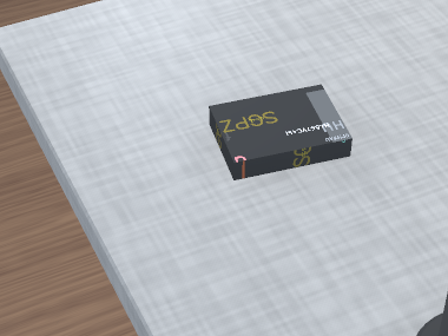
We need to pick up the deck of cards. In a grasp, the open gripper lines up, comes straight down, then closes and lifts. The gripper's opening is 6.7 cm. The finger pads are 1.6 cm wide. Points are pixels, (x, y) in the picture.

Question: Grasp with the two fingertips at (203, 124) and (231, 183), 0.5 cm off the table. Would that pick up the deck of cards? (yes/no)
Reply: no
